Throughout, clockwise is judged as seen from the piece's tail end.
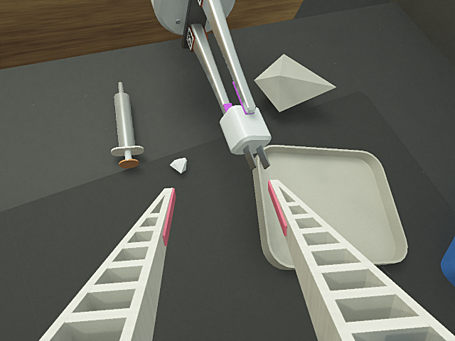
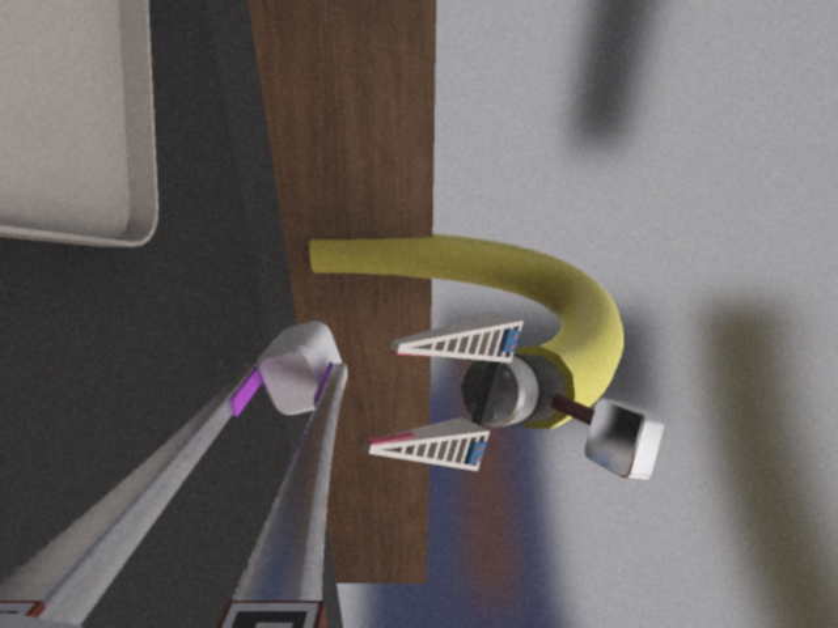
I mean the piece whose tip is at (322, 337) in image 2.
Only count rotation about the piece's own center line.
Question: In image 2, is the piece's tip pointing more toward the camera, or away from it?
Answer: Away
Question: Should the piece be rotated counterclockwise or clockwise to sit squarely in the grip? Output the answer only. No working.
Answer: Clockwise
